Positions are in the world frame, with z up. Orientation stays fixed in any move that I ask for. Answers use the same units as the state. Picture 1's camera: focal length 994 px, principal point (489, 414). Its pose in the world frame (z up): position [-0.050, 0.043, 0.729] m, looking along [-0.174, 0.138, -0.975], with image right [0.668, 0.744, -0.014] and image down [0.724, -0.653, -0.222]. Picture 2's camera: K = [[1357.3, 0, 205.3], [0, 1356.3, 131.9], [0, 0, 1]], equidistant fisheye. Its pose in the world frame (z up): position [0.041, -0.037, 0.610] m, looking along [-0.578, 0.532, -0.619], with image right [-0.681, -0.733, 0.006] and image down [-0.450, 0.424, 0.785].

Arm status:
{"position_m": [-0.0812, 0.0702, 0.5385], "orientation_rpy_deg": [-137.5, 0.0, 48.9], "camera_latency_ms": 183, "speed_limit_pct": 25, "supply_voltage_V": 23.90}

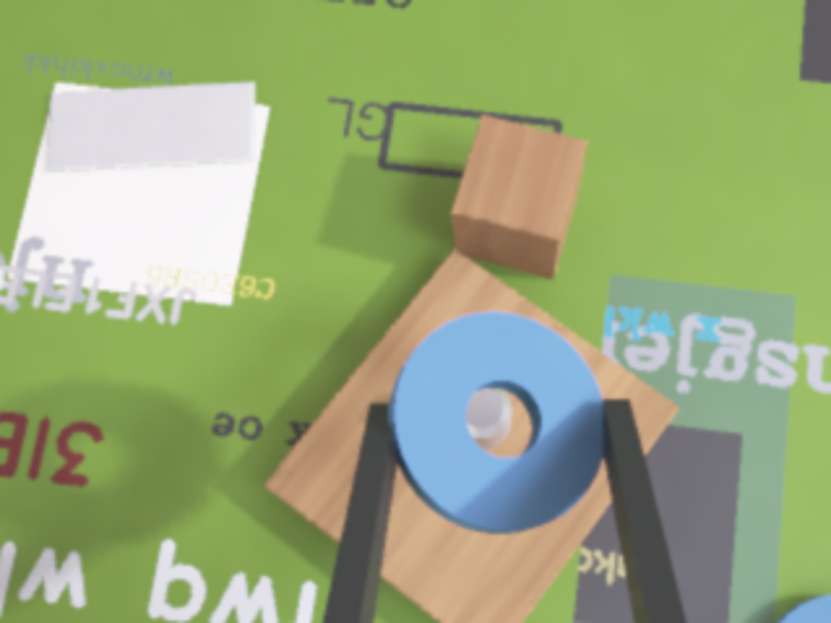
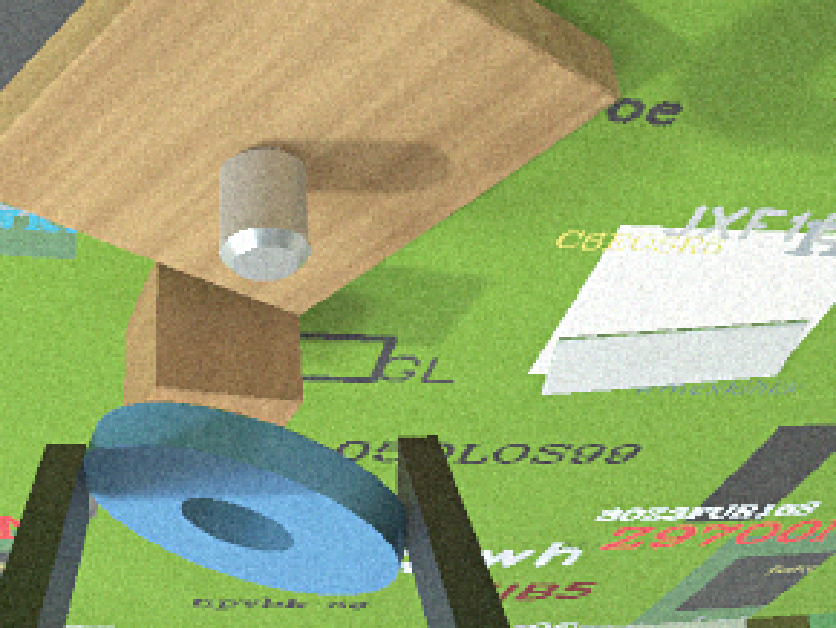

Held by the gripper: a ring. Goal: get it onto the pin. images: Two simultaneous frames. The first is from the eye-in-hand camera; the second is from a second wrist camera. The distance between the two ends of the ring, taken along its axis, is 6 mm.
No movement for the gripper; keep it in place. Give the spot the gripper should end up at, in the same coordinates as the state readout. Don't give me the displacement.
[-0.0812, 0.0702, 0.5385]

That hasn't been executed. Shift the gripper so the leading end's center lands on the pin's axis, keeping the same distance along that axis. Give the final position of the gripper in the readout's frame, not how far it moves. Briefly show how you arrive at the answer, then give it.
Now at [-0.0812, 0.0702, 0.5385]
Move by [-0.0124, 0.0066, 0.0000]
x: -0.0812 - 0.0124 = -0.0936
y: 0.0702 + 0.0066 = 0.0768
z: 0.5385 + 0.0000 = 0.5385
Answer: [-0.0936, 0.0768, 0.5385]
